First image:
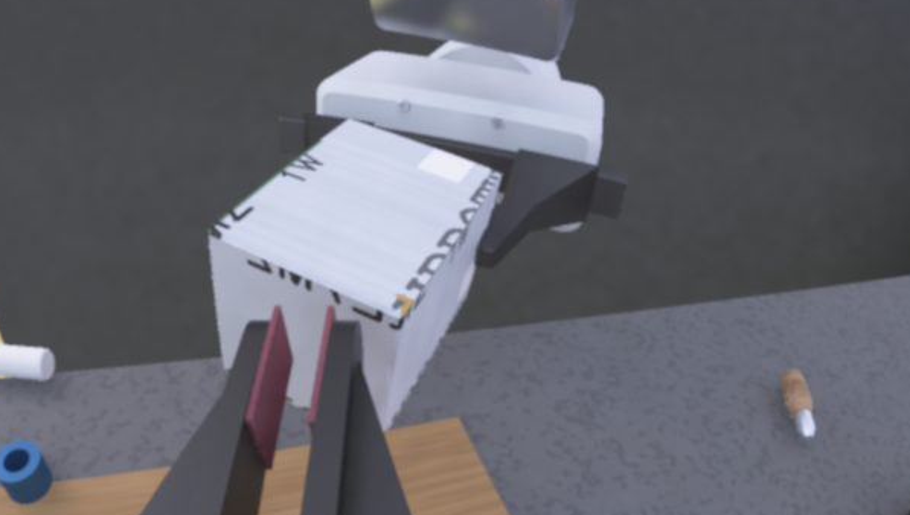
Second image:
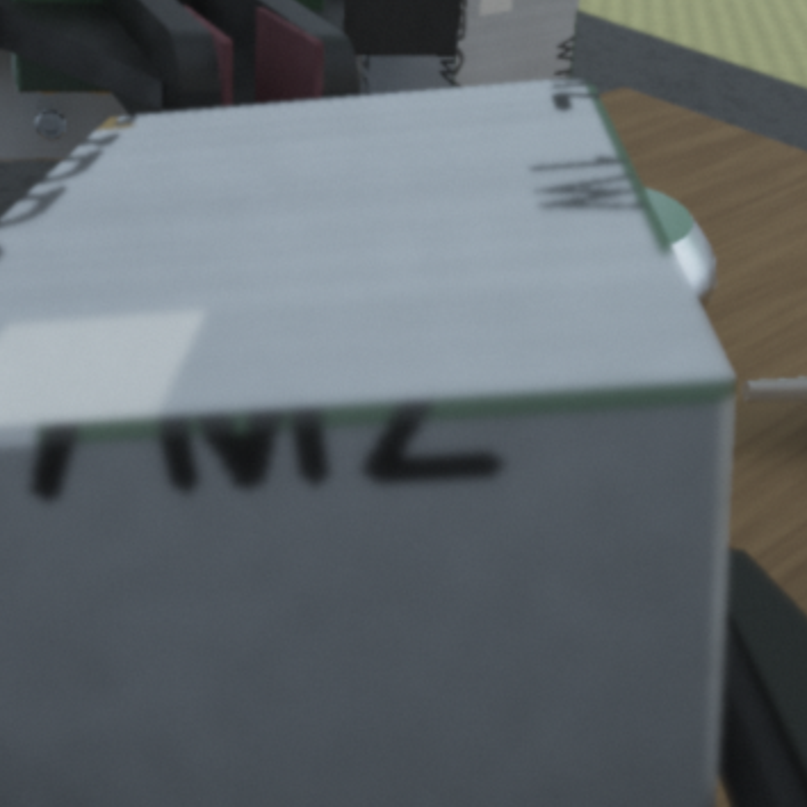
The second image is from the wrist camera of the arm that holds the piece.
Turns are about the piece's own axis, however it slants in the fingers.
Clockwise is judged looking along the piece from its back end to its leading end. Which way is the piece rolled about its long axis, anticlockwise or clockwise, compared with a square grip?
Anticlockwise
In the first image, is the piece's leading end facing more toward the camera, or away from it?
Toward
